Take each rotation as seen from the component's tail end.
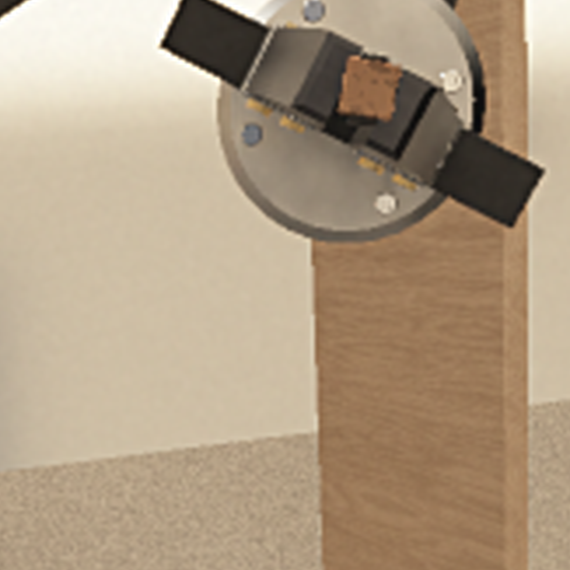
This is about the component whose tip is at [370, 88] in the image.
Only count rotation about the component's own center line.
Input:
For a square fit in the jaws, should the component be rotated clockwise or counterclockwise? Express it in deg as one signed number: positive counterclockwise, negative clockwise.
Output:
17
